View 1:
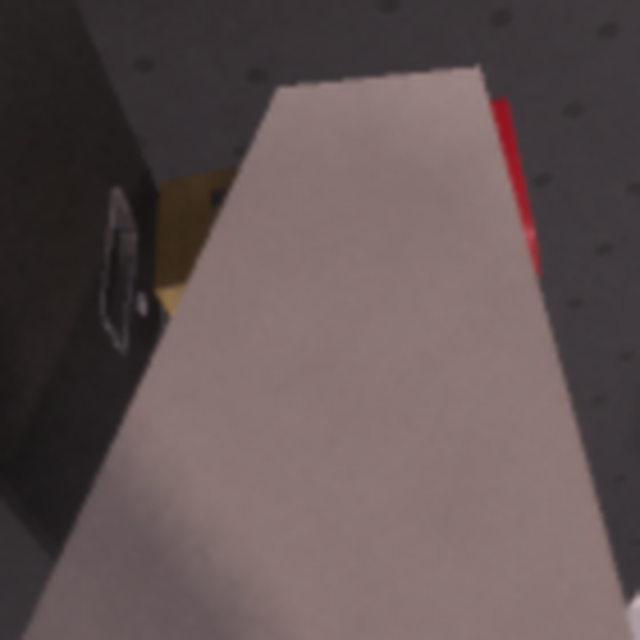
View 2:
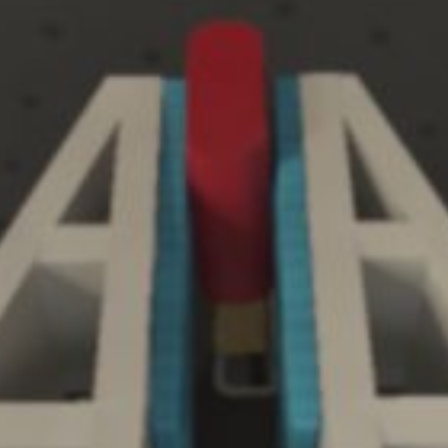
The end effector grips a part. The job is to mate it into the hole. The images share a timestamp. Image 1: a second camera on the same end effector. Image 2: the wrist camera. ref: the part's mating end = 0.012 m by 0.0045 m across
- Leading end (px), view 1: (164, 248)
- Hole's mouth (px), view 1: (119, 268)
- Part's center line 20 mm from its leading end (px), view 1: (392, 207)
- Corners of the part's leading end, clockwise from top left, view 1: (158, 179), (175, 211), (169, 320), (152, 290)
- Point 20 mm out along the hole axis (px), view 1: (348, 236)
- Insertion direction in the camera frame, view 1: [-0.99, 0.14, 0.05]
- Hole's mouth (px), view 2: (248, 335)
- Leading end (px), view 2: (241, 306)
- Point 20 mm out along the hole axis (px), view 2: (249, 214)
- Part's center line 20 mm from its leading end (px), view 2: (231, 175)
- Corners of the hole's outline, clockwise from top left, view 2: (225, 288), (271, 287), (273, 386), (223, 386)
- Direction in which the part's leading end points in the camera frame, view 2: [0.04, 0.70, 0.71]
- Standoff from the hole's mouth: 4.1 mm
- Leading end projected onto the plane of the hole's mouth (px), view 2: (241, 328)
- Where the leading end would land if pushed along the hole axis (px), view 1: (117, 255)
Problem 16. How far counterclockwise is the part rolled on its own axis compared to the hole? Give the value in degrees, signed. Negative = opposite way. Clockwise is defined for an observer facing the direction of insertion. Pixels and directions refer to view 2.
1
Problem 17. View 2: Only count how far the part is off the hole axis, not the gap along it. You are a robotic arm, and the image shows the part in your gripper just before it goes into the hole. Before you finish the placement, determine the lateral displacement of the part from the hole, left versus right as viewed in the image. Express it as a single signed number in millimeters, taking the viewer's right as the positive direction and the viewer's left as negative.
-0.7 mm
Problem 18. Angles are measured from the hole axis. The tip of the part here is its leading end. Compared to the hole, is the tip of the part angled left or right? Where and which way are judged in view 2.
Right.
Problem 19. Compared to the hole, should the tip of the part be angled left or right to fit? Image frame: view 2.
Left.
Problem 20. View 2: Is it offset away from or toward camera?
Away
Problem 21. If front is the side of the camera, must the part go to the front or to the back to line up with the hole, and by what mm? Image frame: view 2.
To the front, 0.9 mm.
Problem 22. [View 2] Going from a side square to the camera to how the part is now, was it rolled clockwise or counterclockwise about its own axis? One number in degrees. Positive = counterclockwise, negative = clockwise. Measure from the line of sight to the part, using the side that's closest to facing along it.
-3
